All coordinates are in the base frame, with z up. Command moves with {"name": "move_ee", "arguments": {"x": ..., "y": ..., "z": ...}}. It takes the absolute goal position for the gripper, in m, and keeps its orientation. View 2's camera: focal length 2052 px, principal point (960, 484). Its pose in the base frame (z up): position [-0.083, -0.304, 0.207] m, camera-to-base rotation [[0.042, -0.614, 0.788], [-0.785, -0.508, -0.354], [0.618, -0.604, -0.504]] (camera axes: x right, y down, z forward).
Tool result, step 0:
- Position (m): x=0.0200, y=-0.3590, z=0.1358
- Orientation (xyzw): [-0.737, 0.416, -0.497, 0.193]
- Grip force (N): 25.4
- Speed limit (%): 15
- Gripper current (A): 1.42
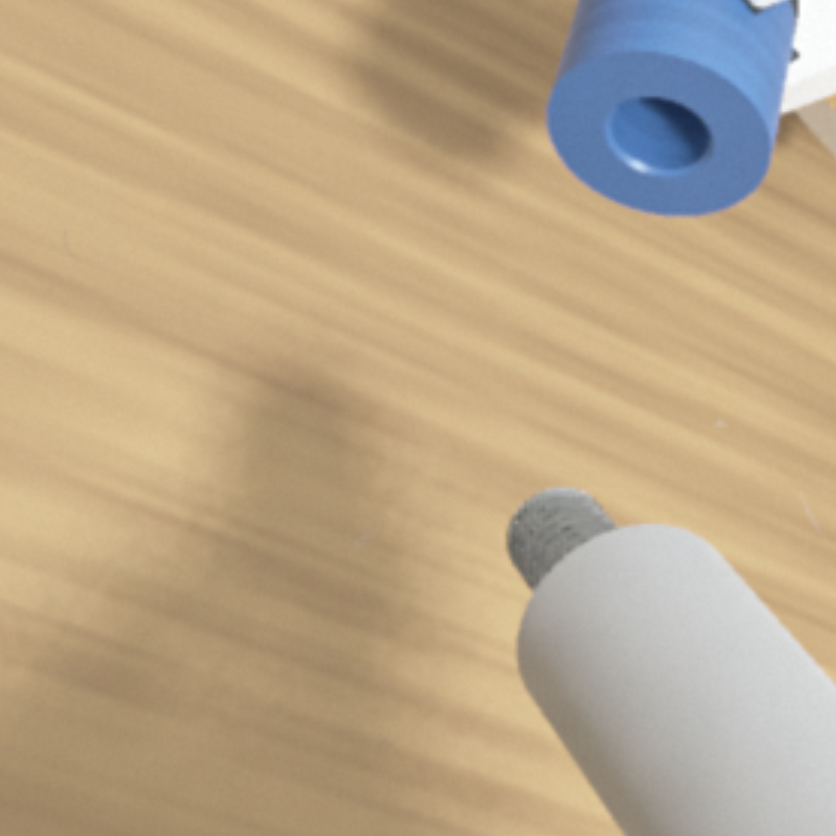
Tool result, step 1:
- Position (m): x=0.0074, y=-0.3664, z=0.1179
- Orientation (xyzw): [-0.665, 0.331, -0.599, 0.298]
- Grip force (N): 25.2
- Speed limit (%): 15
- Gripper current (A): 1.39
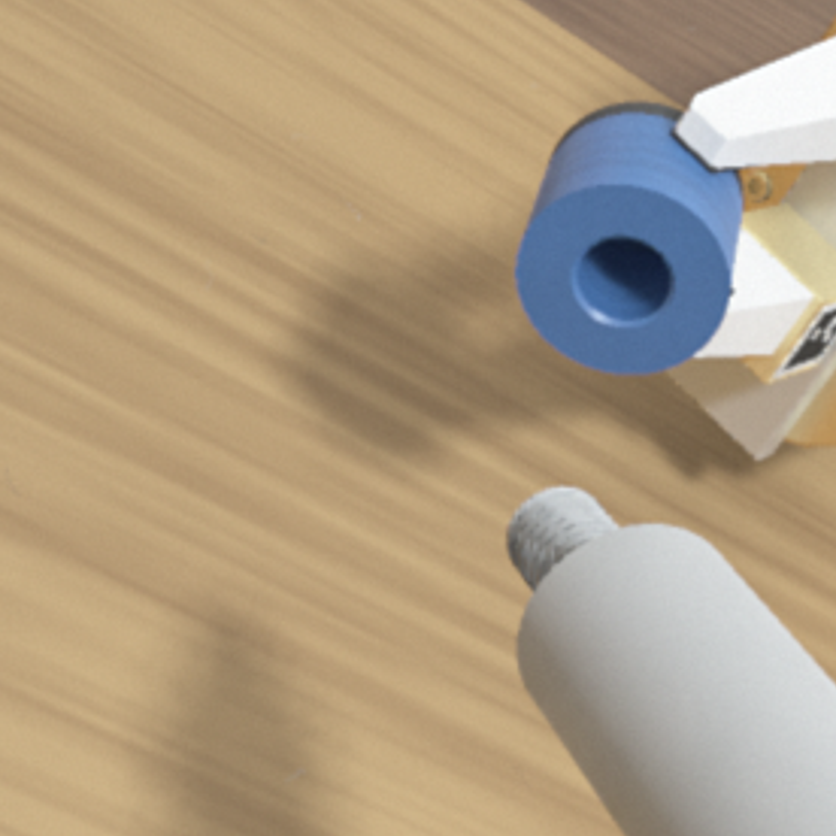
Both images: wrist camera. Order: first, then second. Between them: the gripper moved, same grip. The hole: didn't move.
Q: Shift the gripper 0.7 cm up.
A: {"name": "move_ee", "arguments": {"x": 0.0074, "y": -0.3664, "z": 0.1249}}

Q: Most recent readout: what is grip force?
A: 25.2 N

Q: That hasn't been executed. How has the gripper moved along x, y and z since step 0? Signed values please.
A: x=-0.0126, y=-0.0074, z=-0.0179
